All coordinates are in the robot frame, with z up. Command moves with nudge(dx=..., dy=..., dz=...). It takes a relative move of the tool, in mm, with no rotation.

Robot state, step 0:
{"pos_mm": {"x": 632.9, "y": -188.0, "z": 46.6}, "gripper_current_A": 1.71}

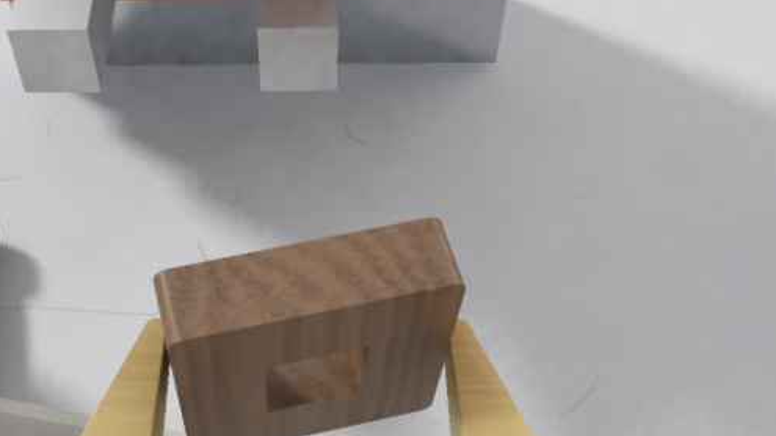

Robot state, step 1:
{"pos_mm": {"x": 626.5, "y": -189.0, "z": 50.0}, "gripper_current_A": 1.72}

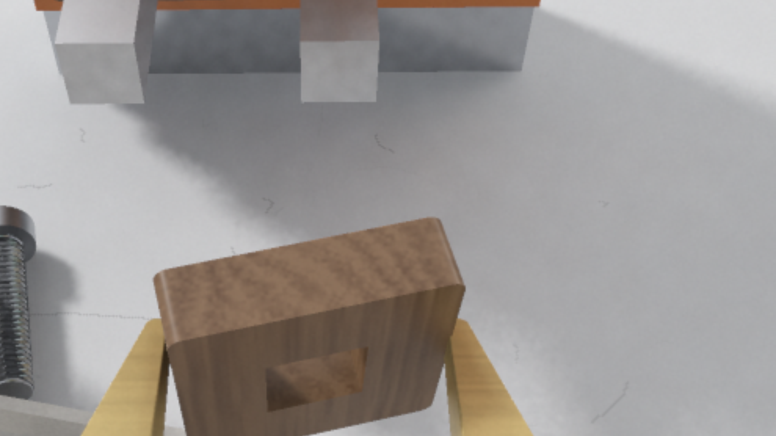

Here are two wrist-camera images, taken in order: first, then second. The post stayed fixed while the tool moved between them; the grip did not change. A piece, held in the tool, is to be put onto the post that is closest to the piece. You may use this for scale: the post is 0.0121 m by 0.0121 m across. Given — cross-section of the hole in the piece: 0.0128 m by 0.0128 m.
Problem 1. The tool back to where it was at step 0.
nudge(dx=6.4, dy=1.0, dz=-3.4)
